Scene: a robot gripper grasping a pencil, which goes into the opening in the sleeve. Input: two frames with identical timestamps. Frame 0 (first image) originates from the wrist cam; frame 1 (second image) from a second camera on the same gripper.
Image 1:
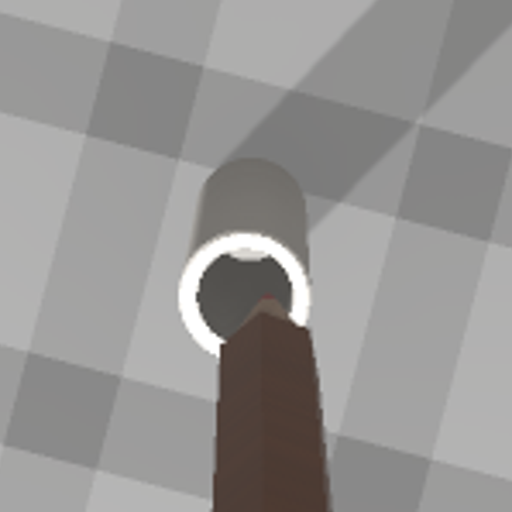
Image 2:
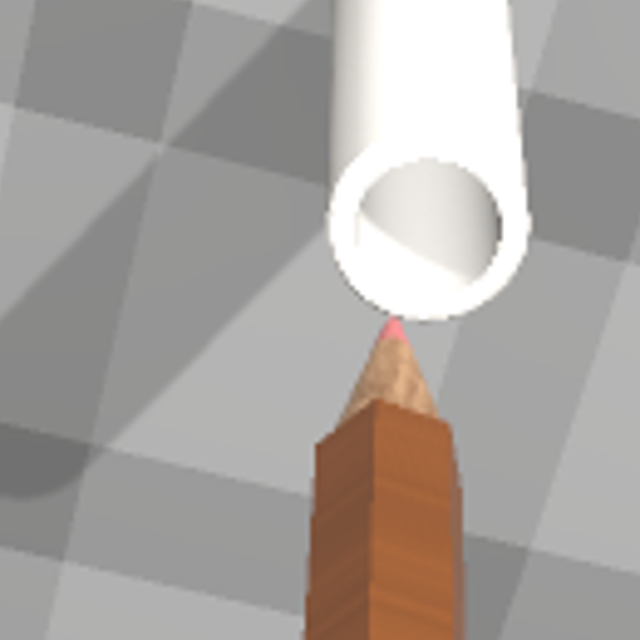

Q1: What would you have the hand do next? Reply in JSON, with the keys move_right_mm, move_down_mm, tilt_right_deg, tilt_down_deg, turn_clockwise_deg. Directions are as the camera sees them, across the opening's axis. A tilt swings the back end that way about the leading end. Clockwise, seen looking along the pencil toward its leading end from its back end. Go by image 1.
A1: {"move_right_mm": -2.7, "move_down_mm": 2.5, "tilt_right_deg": -1, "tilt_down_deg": -2, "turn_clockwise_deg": 0}
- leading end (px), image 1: x=267, y=297
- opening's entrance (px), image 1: x=245, y=296
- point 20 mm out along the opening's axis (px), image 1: x=241, y=343
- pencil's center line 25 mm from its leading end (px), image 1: x=269, y=368
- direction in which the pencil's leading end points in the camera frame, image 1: [-0.01, -0.03, 1.00]
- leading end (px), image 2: x=392, y=324
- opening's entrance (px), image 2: x=427, y=229
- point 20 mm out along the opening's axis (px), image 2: x=431, y=350
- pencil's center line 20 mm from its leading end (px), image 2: x=390, y=447
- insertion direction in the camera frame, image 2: [0.00, -0.63, 0.77]
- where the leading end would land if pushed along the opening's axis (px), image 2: x=392, y=261
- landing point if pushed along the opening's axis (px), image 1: x=268, y=274
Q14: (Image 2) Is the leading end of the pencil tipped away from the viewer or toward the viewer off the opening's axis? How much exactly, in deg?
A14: 2° away
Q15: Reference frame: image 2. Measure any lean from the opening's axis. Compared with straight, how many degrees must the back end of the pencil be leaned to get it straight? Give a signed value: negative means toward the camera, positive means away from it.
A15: +2°
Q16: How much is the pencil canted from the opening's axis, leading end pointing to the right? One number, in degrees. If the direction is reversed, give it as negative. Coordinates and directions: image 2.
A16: 1
